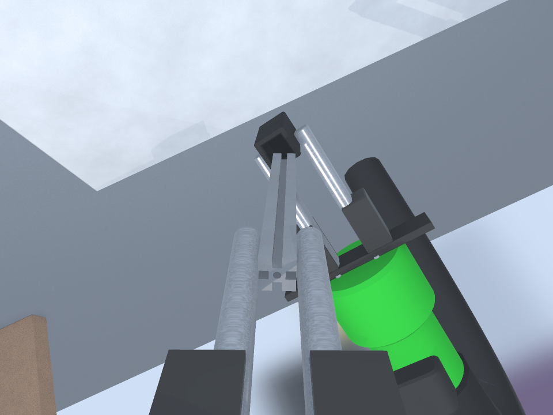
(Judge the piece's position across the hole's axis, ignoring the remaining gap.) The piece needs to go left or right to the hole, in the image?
Left

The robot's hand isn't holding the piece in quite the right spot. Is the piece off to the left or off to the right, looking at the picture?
It's off to the right.

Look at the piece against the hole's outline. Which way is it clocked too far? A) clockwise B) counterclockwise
A

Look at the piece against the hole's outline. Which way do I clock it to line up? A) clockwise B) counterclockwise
B

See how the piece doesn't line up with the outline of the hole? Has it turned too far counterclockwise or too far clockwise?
clockwise

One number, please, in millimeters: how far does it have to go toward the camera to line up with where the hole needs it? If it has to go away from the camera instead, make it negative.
+7.2 mm
